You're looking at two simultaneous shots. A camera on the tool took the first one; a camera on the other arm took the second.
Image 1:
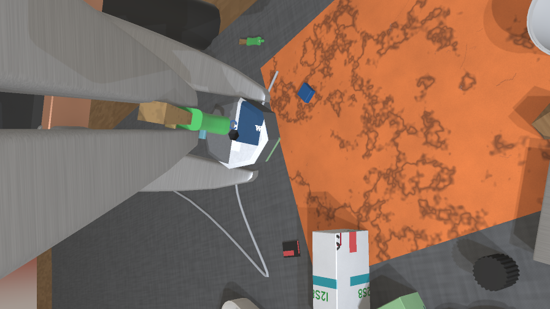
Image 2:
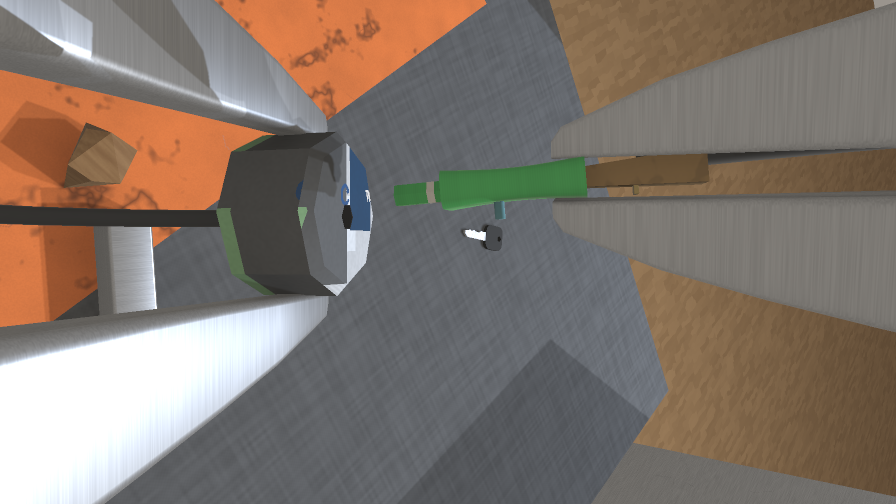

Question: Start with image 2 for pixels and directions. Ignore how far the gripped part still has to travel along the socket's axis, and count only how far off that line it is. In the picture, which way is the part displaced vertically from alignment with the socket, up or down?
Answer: Up

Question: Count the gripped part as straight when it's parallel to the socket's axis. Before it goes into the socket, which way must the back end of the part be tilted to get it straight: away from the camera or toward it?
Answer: The back end must be tilted 5° toward the camera.

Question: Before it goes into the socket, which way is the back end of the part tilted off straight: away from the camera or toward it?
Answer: The back end is tilted 5° away from the camera.

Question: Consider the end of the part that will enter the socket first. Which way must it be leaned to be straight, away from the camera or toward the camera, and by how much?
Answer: Away from the camera, 5°

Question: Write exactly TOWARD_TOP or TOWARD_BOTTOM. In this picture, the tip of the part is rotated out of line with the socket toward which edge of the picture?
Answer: TOWARD_BOTTOM
